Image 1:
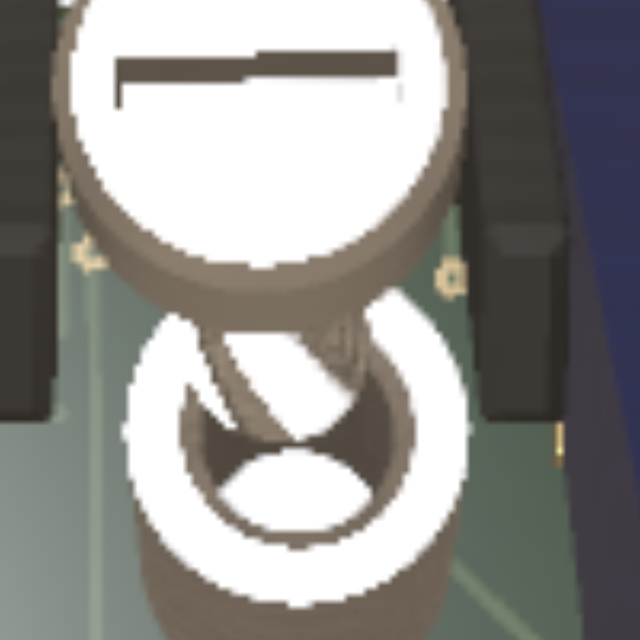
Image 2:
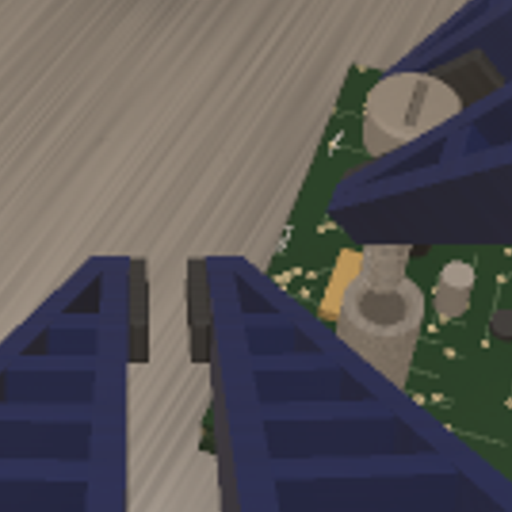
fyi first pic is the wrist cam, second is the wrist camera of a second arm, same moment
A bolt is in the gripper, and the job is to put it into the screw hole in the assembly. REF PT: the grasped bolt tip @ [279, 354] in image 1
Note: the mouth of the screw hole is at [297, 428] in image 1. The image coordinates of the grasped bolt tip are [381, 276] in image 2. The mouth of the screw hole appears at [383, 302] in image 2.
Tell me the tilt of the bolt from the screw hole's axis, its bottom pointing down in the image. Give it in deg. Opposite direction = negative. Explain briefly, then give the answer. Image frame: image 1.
Bottom at [279, 354]
20 mm back along its center line: [264, 163]
If it were straight, that would be at [279, 162]
The difference has a component of 0.0 px up in the image
At about 41.16 px/mm, that's 0.0 / 41.16 = 0.0 mm
Its top leans asin(0.0 / 20) = 0° that way
Answer: 0
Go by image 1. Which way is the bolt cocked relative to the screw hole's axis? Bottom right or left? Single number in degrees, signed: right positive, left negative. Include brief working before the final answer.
Bottom at [279, 354]
20 mm back along its center line: [264, 163]
If it were straight, that would be at [279, 162]
The difference has a component of 14.7 px left
At about 41.74 px/mm, that's 14.7 / 41.74 = 0.4 mm
Its top leans asin(0.4 / 20) = 1° that way, so its bottom points right
Answer: 1
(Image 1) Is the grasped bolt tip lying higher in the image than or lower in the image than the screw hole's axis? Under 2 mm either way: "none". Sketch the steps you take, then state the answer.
Bottom at [279, 354], screw hole at [297, 428]
Gap along the axis ≈ 5.1 mm
Pushed straight in, it lands at [279, 396]
Its miss has a component of 32.1 px up in the image
Scale that way ≈ 35.97 px/mm
Offset = 32.1 / 35.97 = 0.9 mm
Answer: none
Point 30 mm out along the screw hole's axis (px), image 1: [301, 145]
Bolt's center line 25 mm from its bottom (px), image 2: [413, 119]
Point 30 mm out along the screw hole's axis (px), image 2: [423, 117]
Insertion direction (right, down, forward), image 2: [0.00, 0.75, 0.66]
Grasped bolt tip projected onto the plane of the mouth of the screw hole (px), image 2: [375, 303]
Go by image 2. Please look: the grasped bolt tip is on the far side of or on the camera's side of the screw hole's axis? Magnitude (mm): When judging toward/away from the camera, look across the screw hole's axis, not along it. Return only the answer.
Camera's side, 0.4 mm
